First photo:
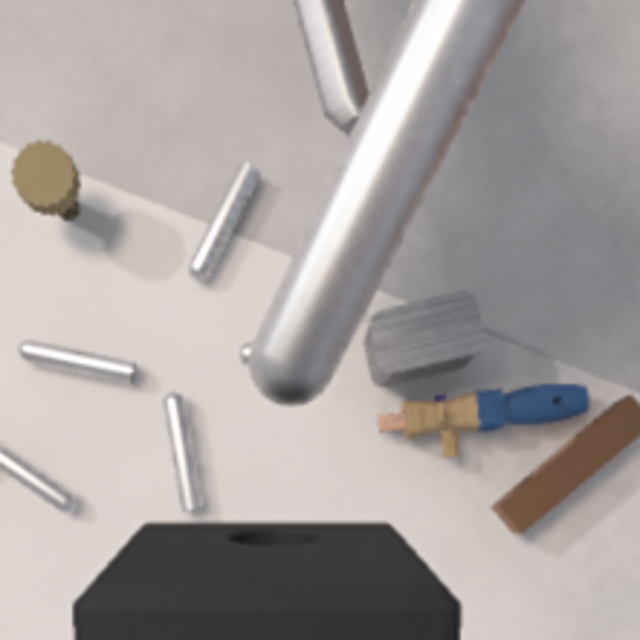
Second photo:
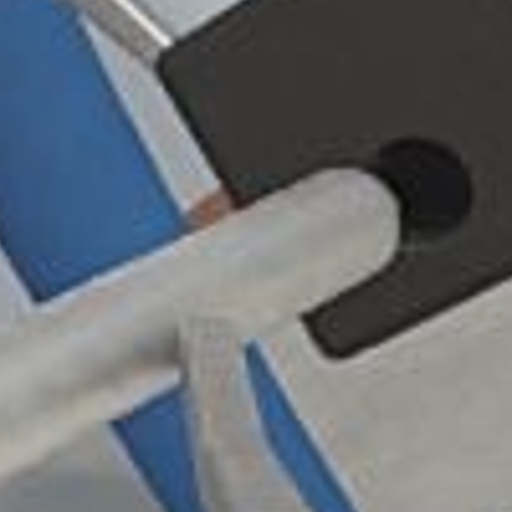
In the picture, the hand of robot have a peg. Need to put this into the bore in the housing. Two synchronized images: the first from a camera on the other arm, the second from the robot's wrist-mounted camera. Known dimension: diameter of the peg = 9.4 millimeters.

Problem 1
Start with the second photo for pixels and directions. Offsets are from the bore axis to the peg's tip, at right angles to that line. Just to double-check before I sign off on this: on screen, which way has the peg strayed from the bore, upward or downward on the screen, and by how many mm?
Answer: Upward, 1.7 mm
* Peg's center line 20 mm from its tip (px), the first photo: x=361, y=220
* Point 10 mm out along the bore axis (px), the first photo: x=273, y=449
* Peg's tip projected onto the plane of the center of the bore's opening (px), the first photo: x=272, y=539
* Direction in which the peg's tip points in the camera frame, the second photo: [0.72, -0.33, 0.61]
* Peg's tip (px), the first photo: x=272, y=401
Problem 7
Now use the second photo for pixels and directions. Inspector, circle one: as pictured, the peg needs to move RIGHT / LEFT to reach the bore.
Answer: Right
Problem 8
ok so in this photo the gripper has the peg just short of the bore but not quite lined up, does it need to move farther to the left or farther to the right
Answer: farther to the right
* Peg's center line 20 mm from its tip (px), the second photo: x=217, y=289
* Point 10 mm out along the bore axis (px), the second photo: x=396, y=216
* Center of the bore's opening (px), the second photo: x=414, y=194
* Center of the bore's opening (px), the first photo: x=273, y=536
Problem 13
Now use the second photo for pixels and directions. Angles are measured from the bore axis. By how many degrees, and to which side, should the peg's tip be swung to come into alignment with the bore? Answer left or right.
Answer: 25 degrees, left
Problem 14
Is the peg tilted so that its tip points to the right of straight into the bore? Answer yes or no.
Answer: yes
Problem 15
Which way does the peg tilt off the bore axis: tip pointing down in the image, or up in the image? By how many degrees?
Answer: 9 degrees up
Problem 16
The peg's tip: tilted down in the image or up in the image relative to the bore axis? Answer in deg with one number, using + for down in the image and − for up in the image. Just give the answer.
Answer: -9
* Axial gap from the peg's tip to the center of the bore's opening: 15.3 mm
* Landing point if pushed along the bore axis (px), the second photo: x=405, y=175
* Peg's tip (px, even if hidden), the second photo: x=375, y=208
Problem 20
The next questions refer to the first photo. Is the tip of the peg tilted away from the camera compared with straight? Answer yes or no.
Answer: yes
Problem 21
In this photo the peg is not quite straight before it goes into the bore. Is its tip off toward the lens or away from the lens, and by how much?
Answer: Away from the lens, 6°
